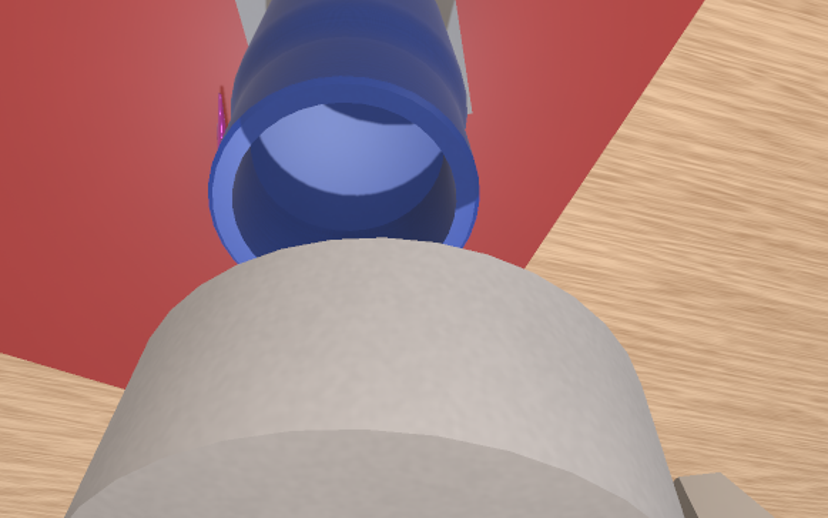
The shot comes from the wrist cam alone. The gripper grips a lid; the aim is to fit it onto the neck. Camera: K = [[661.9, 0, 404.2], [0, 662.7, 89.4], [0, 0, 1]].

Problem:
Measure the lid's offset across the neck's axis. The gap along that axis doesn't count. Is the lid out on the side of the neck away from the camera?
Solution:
No
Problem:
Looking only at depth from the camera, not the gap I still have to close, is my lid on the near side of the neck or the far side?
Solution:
It's on the near side.
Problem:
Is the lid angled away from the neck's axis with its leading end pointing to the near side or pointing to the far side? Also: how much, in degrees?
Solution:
near side, 4.7°
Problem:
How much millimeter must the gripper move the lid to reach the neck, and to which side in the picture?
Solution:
5.5 mm to the left
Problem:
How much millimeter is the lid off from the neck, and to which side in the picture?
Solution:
5.5 mm to the right
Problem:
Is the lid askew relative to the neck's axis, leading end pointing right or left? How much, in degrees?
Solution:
right, 5.0°
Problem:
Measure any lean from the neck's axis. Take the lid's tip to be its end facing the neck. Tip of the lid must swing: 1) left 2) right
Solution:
1
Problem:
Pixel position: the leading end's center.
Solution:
[387, 432]
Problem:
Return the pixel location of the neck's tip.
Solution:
[345, 204]
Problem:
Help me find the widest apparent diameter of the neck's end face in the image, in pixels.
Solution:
262 px
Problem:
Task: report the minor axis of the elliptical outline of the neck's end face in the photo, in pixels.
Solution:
222 px
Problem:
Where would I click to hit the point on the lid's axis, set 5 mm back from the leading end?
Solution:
[384, 482]
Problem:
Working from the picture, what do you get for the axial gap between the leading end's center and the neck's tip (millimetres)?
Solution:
44.3 mm
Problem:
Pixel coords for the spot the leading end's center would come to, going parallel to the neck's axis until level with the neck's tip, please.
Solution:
[379, 193]
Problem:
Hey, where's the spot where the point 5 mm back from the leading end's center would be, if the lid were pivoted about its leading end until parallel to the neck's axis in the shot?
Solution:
[389, 479]
